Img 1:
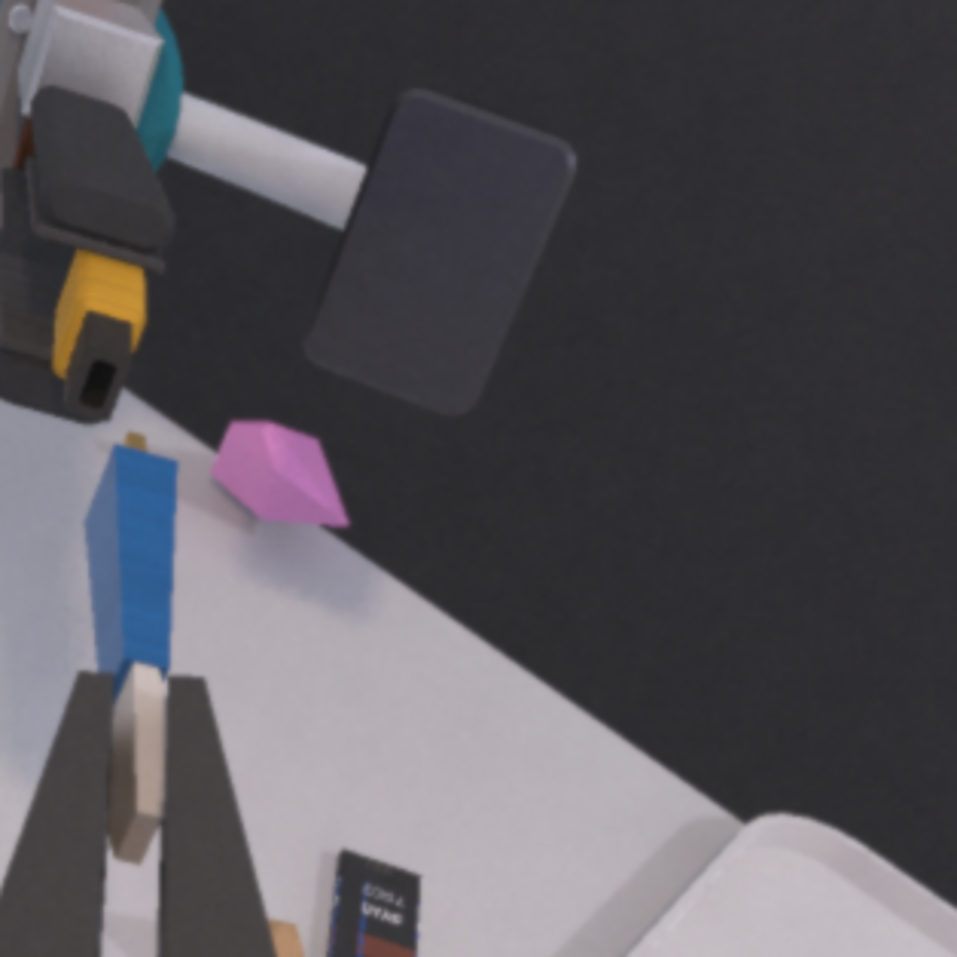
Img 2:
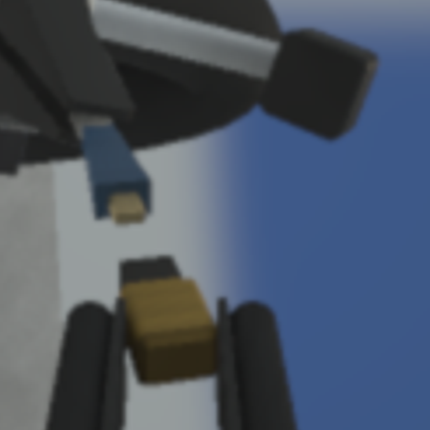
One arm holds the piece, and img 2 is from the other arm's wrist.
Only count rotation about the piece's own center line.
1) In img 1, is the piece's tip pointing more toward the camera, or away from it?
away
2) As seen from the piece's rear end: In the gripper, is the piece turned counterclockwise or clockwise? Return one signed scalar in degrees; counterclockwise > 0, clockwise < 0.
-17
